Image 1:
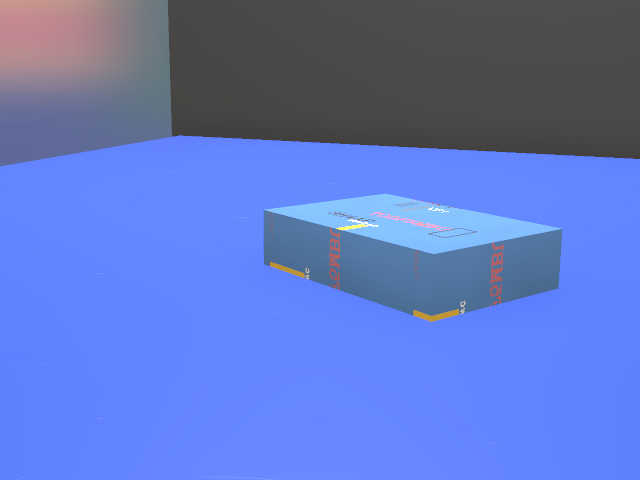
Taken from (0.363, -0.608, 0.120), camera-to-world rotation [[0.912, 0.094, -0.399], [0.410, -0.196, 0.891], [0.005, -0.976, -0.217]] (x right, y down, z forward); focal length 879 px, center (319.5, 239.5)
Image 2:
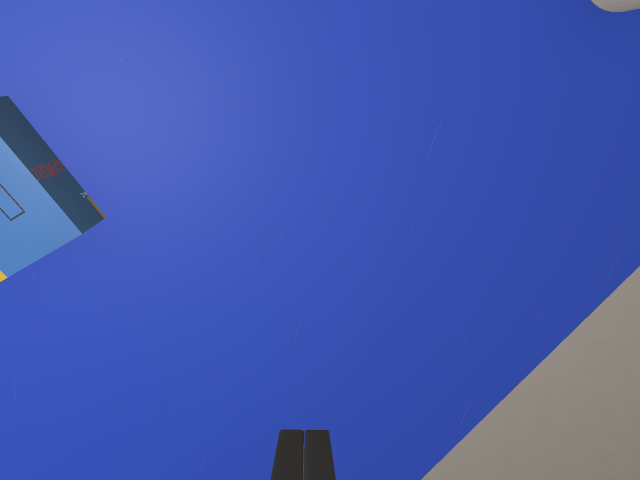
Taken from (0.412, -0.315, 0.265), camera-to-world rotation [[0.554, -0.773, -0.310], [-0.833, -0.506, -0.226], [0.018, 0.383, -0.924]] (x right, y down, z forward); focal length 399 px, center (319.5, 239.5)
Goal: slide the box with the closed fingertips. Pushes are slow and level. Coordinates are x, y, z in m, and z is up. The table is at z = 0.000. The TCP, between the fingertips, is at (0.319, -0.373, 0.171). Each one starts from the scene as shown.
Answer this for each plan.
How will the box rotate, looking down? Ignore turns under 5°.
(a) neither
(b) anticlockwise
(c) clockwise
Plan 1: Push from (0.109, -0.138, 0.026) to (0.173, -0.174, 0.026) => b
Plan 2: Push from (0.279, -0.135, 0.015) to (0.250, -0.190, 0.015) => c
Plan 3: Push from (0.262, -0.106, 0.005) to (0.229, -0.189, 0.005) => c
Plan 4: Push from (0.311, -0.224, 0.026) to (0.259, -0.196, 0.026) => a
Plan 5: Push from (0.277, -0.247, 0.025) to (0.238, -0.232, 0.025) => c
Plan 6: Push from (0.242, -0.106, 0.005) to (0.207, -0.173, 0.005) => b
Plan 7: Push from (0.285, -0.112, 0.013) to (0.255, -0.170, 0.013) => c
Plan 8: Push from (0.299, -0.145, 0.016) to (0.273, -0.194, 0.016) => c
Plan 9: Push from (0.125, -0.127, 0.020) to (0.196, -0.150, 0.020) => c
